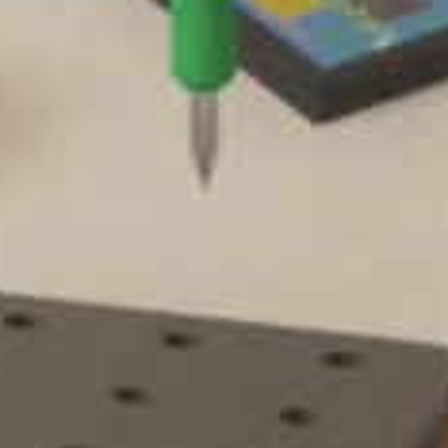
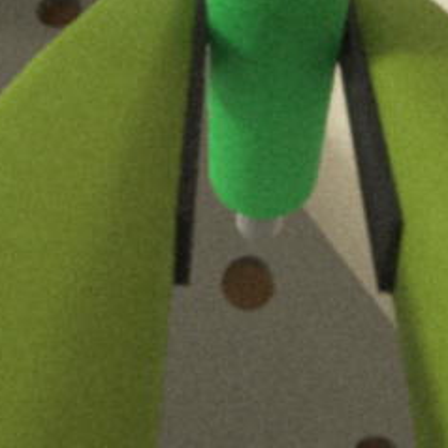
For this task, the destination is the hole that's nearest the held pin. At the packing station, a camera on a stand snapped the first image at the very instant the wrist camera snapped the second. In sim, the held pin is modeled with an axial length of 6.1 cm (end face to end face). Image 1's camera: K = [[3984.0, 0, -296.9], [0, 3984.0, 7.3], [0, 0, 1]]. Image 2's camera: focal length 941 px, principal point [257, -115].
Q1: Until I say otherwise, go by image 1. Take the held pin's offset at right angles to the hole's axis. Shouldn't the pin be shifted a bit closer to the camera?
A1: No

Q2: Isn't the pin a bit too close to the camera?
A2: Yes

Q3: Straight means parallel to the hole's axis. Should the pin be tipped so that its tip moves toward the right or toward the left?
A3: Its tip should move toward the left.

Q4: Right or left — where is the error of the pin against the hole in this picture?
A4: Right

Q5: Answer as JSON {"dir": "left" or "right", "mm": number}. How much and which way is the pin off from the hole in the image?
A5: {"dir": "right", "mm": 3.6}

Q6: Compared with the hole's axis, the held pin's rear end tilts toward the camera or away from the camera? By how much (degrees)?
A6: Away, 0.4 degrees
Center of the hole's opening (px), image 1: [181, 340]
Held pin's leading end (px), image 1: [205, 189]
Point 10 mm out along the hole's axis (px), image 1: [182, 285]
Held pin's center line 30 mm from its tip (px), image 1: [202, 18]
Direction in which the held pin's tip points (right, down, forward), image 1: [0.04, 0.97, 0.25]
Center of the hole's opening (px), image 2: [248, 282]
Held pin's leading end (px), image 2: [257, 247]
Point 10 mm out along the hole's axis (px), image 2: [251, 256]
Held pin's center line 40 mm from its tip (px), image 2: [272, 58]
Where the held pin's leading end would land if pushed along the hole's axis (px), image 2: [246, 326]
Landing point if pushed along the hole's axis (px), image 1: [202, 350]

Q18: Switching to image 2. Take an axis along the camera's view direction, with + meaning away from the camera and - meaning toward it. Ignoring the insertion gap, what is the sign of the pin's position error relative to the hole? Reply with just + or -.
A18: -
